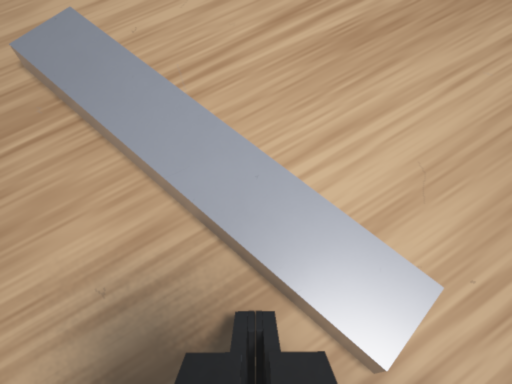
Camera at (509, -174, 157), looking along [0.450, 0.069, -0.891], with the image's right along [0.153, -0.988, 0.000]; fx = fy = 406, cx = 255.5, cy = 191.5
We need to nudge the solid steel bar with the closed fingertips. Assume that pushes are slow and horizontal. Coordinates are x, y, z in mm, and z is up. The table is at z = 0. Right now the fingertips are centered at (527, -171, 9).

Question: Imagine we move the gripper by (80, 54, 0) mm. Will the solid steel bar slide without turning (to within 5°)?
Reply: Yes.

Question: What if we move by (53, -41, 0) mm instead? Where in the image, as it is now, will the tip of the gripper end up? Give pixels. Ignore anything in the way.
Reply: (378, 218)
